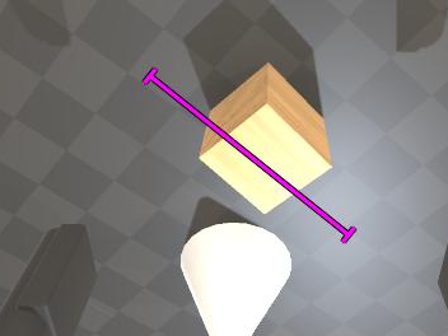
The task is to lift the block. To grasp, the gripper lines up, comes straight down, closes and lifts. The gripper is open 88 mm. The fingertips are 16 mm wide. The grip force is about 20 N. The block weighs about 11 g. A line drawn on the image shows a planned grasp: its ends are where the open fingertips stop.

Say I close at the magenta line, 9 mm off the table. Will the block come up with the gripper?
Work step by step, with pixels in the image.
Open fingertips: (150, 75) and (348, 234)
Way in: clear.
The fingers overlap it by 19 mm from their tips.
Width at the pads: 26 mm
Once gripped, the pads press on it head-on.
Weight: about 11 g
Center of mass: (266, 136), 10 mm horizontally from the middle of where it's gripped
The pads can hold that.
Answer: Yes.
